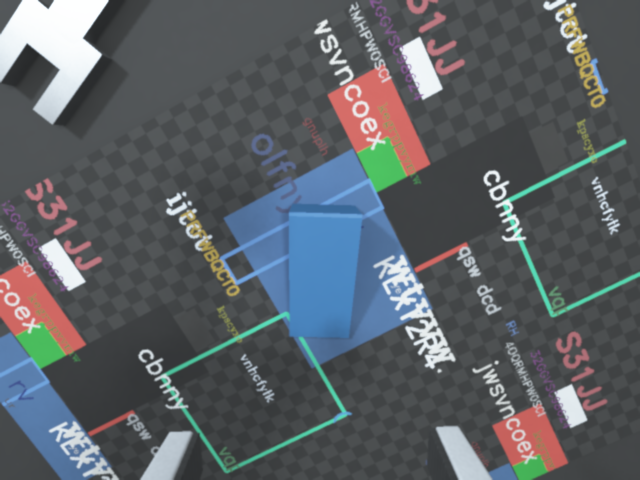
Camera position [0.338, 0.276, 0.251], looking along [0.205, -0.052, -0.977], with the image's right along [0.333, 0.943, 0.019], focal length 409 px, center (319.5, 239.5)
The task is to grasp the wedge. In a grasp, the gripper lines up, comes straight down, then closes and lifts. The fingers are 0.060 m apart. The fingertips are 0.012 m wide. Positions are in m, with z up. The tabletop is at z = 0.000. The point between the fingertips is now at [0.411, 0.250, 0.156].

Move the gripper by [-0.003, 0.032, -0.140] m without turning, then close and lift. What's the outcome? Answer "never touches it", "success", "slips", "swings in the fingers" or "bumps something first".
bumps something first

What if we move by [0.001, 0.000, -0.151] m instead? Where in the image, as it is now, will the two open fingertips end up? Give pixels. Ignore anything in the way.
[265, 279] and [361, 278]

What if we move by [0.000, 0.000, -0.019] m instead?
[217, 407] and [410, 404]

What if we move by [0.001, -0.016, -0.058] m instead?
[204, 363] and [351, 360]

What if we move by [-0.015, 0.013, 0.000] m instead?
[226, 389] and [459, 385]

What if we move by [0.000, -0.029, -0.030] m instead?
[145, 414] and [322, 411]

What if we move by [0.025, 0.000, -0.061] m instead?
[263, 397] and [404, 394]

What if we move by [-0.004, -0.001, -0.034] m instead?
[221, 370] and [395, 367]
